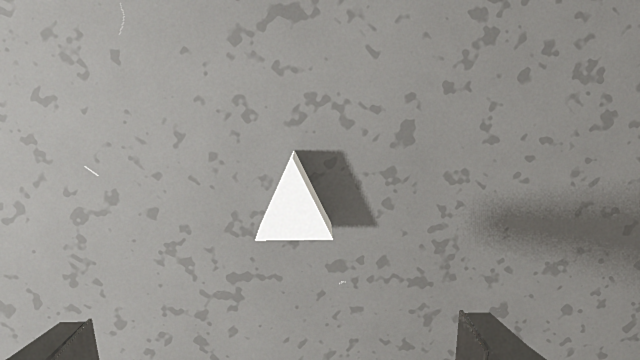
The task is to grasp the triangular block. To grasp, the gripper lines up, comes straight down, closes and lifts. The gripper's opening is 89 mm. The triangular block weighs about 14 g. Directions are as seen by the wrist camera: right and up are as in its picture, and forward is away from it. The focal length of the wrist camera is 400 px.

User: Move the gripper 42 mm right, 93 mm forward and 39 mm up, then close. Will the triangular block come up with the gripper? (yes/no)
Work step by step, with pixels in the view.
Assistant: Open fingertips: [292, 183] and [477, 180]
Their height above the table: 13 mm
Way in: a finger hits the triangular block at [289, 171].
Answer: no

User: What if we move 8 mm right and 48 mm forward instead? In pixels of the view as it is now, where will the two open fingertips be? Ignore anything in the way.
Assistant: [193, 291] and [434, 286]

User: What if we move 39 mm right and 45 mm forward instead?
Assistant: [276, 294] and [522, 288]

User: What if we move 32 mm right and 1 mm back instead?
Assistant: [225, 348] and [588, 339]

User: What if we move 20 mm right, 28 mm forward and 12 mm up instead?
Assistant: [210, 271] and [490, 265]

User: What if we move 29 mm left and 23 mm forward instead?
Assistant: [45, 315] and [338, 308]

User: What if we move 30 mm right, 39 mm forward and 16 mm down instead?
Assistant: [246, 347] and [504, 340]
